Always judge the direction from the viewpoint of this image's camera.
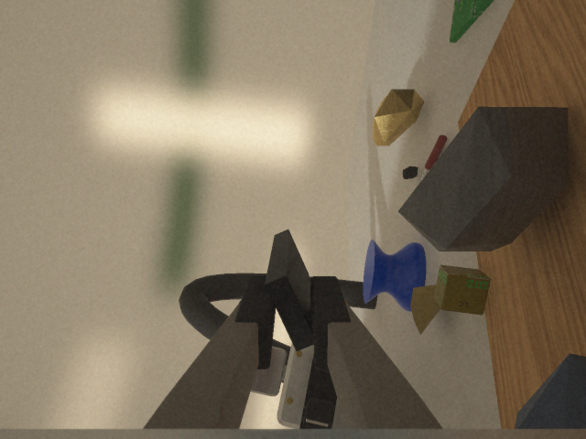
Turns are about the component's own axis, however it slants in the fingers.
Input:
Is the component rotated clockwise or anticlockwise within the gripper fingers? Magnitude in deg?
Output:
anticlockwise, 24°
